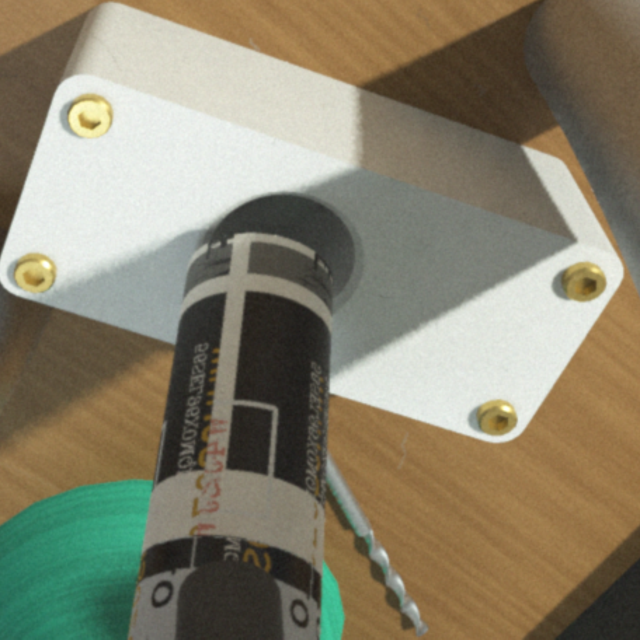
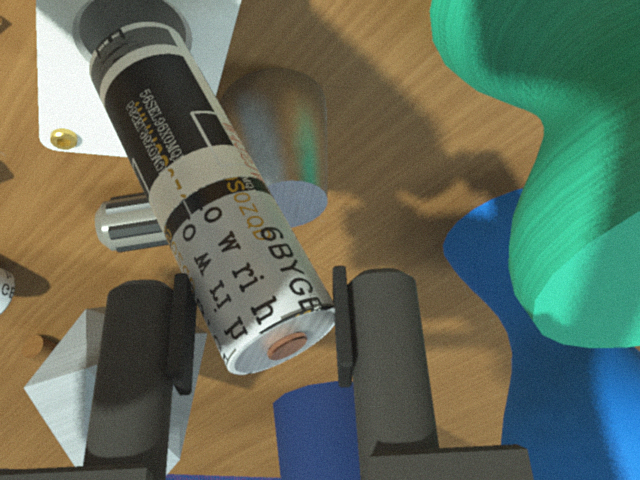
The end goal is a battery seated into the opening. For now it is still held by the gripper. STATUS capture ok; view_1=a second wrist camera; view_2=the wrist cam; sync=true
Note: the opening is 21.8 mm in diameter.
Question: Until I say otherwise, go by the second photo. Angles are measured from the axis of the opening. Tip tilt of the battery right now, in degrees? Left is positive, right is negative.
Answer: +20°
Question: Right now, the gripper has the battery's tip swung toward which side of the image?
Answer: Left
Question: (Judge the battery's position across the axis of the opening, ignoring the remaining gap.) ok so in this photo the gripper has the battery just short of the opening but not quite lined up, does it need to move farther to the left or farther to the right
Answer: farther to the left
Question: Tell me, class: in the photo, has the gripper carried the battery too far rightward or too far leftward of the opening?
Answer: It has carried it too far rightward.
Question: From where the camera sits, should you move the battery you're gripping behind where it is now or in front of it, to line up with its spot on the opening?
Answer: In front
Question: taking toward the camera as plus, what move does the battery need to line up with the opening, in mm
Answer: +3.0 mm
